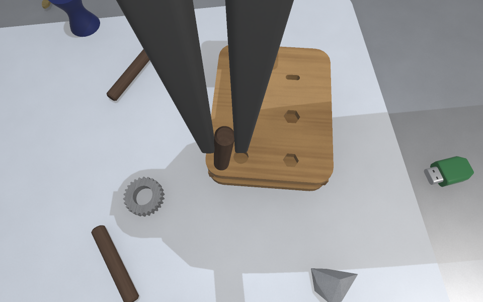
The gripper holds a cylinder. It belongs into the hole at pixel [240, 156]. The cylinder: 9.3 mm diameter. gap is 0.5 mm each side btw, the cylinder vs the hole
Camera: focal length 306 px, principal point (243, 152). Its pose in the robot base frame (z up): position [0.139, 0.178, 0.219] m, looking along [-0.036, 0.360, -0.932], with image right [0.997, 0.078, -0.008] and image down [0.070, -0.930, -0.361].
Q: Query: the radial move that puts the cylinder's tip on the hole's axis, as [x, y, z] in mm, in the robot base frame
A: [10.8, 12.3, 0.0]

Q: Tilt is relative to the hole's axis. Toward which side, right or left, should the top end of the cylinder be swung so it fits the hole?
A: left

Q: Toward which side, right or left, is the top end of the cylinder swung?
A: right

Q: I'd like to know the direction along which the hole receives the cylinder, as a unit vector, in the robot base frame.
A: [0.00, 0.00, -1.00]

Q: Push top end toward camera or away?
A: away

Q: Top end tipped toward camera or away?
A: toward

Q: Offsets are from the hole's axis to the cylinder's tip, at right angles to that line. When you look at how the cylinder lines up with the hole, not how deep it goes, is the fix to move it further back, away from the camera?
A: Yes

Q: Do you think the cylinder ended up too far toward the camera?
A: Yes

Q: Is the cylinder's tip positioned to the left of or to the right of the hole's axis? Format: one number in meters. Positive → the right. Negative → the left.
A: -0.0131

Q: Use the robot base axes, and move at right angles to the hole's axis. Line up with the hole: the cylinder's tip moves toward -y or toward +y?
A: +y
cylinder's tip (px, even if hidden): (221, 163)
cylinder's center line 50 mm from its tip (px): (224, 138)
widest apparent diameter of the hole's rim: 15 px
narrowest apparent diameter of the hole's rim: 14 px
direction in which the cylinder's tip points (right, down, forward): [-0.10, 0.26, 0.96]
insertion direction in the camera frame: [0.01, 0.36, 0.93]
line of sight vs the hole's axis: 20 degrees
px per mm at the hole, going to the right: 1.5
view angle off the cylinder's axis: 13 degrees
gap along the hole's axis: 0.0190 m
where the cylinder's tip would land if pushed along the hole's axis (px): (223, 172)
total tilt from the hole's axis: 8 degrees
